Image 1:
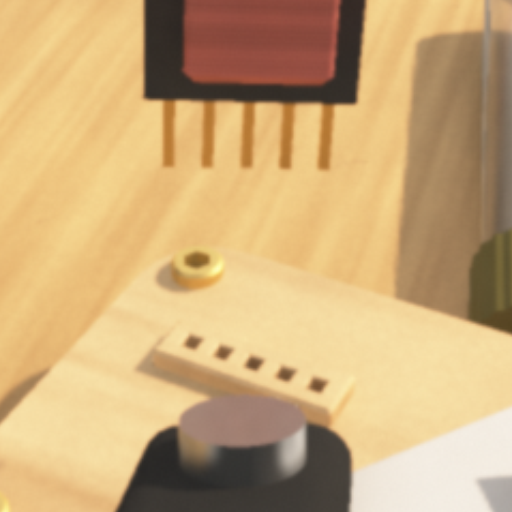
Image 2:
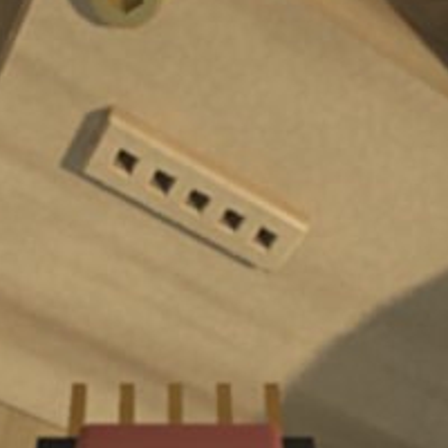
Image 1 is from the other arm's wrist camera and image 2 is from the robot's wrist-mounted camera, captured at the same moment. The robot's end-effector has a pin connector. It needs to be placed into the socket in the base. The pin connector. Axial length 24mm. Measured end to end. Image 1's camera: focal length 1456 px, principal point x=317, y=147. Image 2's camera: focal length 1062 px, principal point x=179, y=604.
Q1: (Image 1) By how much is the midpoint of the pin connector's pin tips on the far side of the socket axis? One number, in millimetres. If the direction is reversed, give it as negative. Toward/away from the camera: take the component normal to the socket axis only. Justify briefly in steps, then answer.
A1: Image 1: tip at x=246, y=165, socket at x=252, y=362
Image 2: tip at x=175, y=389, socket at x=196, y=202
Let g be the gap along the axis, d the offset away from image 1's camera, and s the offset to the right in image 1
s ≈ -0.3 mm
In image 1 it looks 17.6 mm out along the axis: 0.74 g + 0.67 d = 17.6
In image 2 it looks 12.9 mm out along the axis: 0.55 g - 0.84 d - 0.04 s = 12.9
Solving: g = 23.7 mm, d = 0.1 mm
Answer: 0.1

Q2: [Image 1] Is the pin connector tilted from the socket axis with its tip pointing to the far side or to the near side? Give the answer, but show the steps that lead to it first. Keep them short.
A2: Tip at x=246, y=165
10 mm back along its center line: x=251, y=66
If it were straight, that would be at x=244, y=70
The difference has a component of 4.1 px to the far side
At about 5.94 px/mm, that's 4.1 / 5.94 = 0.7 mm
Its tail end leans asin(0.7 / 10) = 4° that way, so its tip points to the near side
Answer: near side

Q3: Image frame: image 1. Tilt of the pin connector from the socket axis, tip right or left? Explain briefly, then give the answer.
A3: Tip at x=246, y=165
10 mm back along its center line: x=251, y=66
If it were straight, that would be at x=244, y=70
The difference has a component of 7.0 px right
At about 11.55 px/mm, that's 7.0 / 11.55 = 0.6 mm
Its tail end leans asin(0.6 / 10) = 3° that way, so its tip points left
Answer: left

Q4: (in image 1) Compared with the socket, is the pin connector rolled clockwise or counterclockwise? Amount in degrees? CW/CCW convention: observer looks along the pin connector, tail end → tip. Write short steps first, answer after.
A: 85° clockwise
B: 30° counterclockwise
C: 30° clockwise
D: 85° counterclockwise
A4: Across its tip, its midline runs from x=162, y=163 to x=328, y=167
Matched to the socket, that would run from x=173, y=143 to x=321, y=188
So it's rolled about 30° counterclockwise
Answer: B

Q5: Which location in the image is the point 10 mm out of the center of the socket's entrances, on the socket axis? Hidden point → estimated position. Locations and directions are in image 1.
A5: x=251, y=284

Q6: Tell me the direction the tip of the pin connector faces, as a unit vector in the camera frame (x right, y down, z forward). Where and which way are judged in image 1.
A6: [-0.07, 0.86, 0.50]

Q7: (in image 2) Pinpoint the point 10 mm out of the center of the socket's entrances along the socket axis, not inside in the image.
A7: x=189, y=274

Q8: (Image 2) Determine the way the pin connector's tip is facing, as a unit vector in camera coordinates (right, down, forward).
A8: [0.00, -0.77, 0.64]

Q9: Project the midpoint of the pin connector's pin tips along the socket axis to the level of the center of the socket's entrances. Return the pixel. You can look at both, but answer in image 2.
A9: x=193, y=200

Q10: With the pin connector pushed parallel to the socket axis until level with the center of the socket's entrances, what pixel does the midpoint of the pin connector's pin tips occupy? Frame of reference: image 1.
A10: x=250, y=361
